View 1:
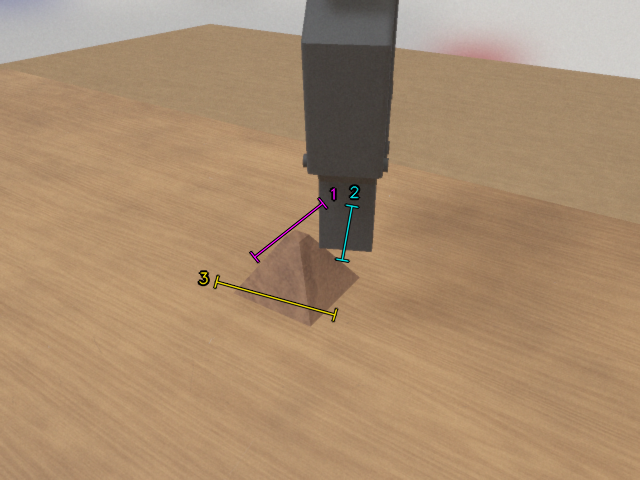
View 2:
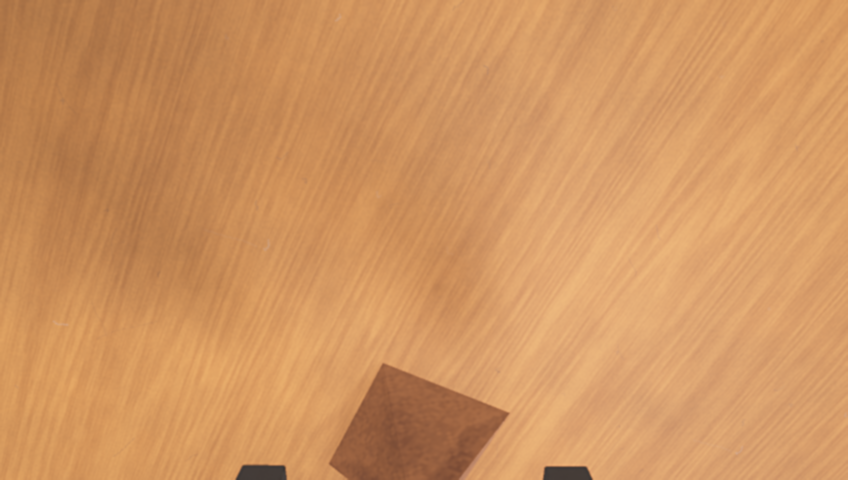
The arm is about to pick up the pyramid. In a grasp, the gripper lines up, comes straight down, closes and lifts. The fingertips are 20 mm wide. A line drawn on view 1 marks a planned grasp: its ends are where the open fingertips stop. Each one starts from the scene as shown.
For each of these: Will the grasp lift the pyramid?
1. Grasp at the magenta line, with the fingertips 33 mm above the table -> No.
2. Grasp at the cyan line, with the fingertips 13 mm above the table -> No.
